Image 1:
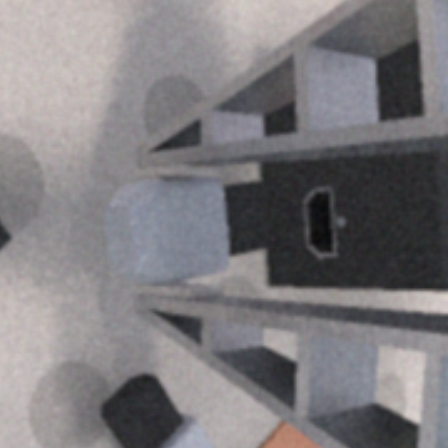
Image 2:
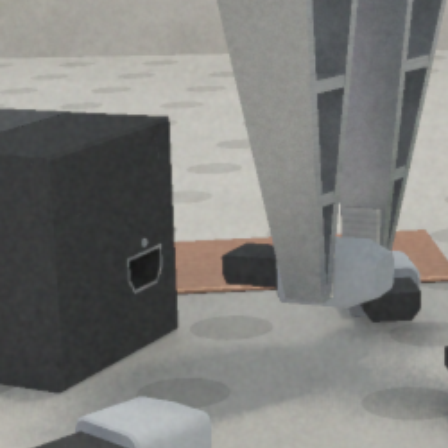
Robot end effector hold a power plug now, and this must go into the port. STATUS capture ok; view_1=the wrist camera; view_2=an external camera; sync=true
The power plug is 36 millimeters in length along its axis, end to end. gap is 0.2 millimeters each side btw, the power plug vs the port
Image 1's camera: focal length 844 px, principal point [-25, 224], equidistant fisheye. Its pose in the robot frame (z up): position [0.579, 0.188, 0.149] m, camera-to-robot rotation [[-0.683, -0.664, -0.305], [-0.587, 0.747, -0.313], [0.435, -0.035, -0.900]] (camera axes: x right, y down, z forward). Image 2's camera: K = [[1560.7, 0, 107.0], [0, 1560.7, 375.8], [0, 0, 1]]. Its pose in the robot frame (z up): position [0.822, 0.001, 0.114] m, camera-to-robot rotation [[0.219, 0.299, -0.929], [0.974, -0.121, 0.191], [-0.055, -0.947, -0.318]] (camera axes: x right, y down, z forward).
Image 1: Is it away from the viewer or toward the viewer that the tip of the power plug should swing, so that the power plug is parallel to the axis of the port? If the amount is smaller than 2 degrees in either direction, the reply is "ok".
ok
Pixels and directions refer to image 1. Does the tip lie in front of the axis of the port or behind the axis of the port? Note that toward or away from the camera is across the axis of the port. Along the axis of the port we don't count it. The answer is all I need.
in front
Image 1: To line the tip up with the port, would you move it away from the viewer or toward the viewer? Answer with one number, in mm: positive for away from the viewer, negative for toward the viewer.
4
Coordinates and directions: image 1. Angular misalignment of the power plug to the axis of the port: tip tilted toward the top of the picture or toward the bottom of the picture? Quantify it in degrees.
up, 4 degrees
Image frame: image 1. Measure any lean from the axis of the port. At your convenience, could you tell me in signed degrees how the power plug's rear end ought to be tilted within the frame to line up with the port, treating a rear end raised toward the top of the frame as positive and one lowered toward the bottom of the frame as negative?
+4°
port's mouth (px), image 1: [320, 222]
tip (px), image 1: [255, 214]
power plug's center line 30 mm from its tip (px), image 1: [143, 234]
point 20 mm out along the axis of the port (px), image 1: [260, 228]
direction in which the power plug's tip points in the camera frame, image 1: [0.89, -0.13, 0.44]
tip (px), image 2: [233, 264]
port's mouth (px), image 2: [145, 269]
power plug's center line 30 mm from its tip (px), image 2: [359, 273]
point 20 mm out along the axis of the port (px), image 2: [219, 277]
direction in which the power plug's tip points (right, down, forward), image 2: [-0.88, -0.10, 0.46]
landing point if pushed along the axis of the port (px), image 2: [137, 254]
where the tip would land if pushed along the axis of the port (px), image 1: [333, 207]
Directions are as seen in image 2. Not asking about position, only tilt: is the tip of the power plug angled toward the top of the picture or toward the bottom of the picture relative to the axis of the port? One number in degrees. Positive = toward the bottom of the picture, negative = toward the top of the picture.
1
